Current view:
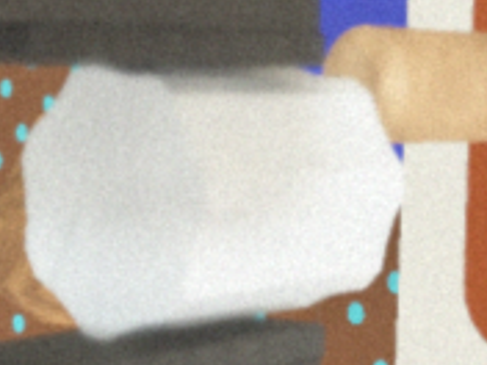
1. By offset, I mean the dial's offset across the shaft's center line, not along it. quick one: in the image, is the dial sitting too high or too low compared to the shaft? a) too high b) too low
b
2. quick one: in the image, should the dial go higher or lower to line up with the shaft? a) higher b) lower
a
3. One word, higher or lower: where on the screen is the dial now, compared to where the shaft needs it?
lower
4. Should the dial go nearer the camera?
Yes
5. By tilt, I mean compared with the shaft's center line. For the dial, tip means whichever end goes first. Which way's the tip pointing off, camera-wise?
Away from the camera.
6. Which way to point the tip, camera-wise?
Toward the camera.
